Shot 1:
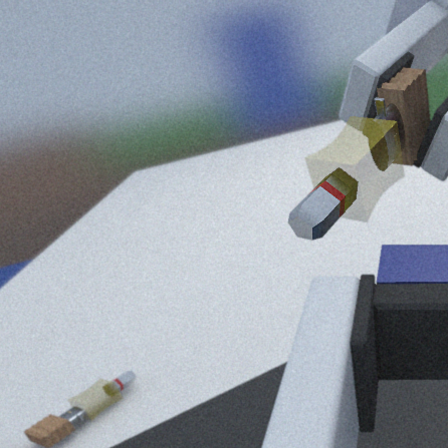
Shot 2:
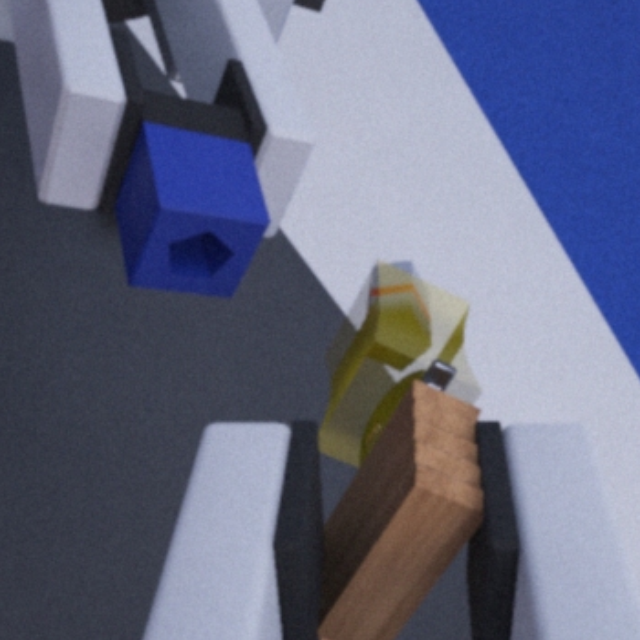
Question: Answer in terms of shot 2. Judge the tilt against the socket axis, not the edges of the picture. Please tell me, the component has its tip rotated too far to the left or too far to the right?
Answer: Too far to the right.
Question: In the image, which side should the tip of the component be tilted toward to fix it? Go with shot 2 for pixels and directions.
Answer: Left
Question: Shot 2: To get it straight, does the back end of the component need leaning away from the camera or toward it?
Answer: Away from the camera
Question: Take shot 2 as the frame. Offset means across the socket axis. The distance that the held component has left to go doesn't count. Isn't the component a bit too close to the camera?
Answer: No
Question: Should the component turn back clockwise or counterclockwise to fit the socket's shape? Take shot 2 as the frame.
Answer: counterclockwise
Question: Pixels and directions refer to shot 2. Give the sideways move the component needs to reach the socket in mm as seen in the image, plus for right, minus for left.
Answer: -25.8 mm
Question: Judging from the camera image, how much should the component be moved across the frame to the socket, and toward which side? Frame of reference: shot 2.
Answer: 25.8 mm toward the left
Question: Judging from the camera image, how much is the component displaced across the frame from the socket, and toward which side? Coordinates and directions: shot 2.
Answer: 25.8 mm toward the right
